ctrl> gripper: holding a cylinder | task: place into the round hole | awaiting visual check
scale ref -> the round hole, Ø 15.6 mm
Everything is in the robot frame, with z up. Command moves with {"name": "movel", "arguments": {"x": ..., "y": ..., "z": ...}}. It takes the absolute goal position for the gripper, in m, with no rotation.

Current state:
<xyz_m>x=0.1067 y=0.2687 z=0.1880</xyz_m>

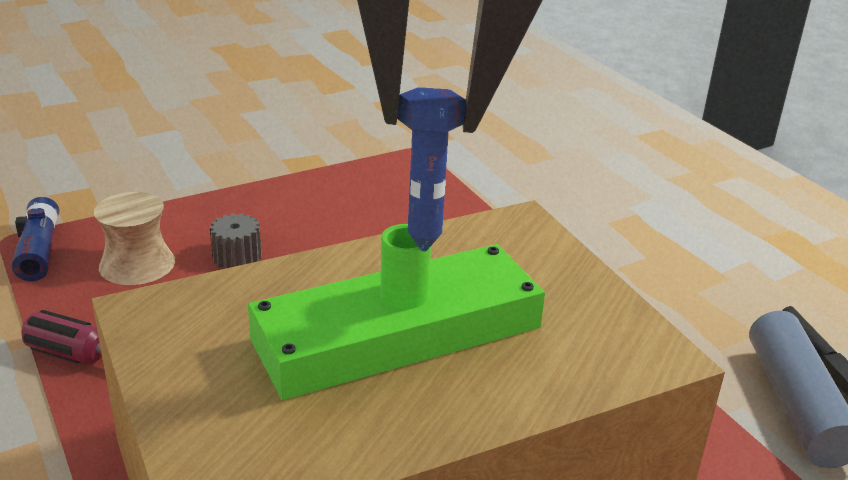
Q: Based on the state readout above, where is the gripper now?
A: x=0.1067 y=0.2687 z=0.1880
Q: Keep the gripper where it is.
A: {"name": "movel", "arguments": {"x": 0.1067, "y": 0.2687, "z": 0.1880}}
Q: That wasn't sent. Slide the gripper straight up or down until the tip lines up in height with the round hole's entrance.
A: {"name": "movel", "arguments": {"x": 0.1067, "y": 0.2687, "z": 0.1877}}
